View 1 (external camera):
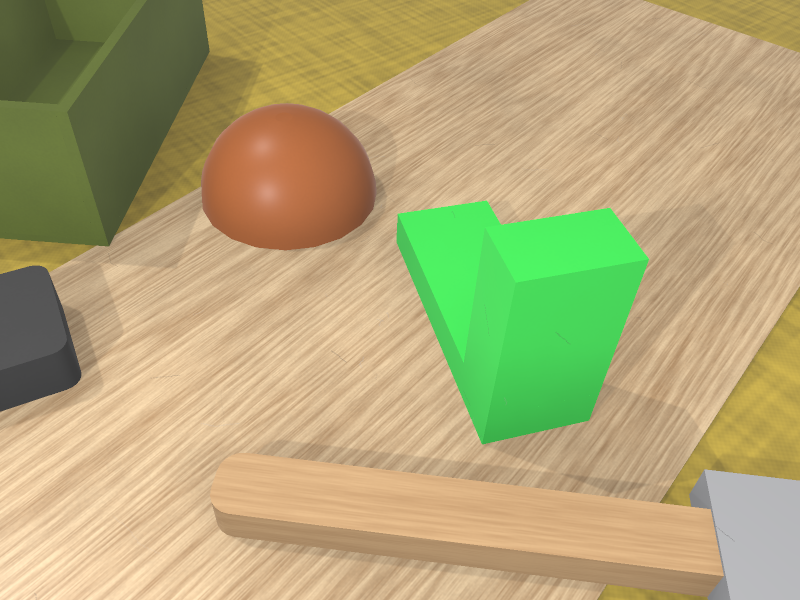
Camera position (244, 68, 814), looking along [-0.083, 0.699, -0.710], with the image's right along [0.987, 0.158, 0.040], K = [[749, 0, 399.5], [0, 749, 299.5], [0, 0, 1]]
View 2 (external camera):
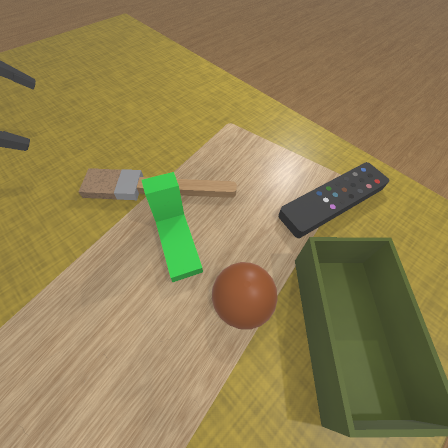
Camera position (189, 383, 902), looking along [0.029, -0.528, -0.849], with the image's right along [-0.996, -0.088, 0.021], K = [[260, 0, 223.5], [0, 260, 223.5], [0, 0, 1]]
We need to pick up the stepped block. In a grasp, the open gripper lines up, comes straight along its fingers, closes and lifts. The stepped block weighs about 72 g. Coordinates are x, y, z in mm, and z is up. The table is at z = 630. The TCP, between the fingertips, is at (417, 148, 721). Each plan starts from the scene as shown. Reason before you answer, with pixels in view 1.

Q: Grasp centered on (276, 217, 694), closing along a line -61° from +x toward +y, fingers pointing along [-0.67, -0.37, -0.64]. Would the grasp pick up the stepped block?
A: Open fingertips: (513, 131) and (728, 392)
Their height above the table: 64 mm
Way in: clear.
The fingers overlap it by 6 mm from their tips.
Width at the pads: 20 mm
Once gripped, the pads press on it head-on.
Weight: about 72 g
Center of mass: (509, 311)
The pads can hold that.
Answer: Yes.

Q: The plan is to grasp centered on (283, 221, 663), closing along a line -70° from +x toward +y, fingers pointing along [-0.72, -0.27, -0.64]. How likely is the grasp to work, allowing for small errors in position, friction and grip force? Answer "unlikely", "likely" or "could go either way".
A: Open fingertips: (543, 205) and (683, 470)
Their height above the table: 33 mm
Way in: clear.
The fingers overlap it by 2 mm from their tips.
They meet a corner or a slope.
That's too steep for friction to hold.
Answer: unlikely

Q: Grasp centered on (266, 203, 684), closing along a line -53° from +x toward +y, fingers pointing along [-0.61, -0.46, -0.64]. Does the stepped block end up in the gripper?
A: Open fingertips: (449, 187) and (697, 457)
Their height above the table: 54 mm
Way in: clear.
The fingers overlap it by 23 mm from their tips.
Width at the pads: 23 mm
Once gripped, the pads press on it head-on.
Weight: about 72 g
Center of mass: (509, 311)
The pads can hold that.
Answer: Yes

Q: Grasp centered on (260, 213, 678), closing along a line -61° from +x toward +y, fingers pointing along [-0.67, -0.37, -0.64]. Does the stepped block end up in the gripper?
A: Open fingertips: (453, 178) and (630, 441)
Their height above the table: 48 mm
Way in: clear.
The fingers overlap it by 29 mm from their tips.
Width at the pads: 21 mm
Once gripped, the pads press on it head-on.
Weight: about 72 g
Center of mass: (509, 311)
The pads can hold that.
Answer: Yes.
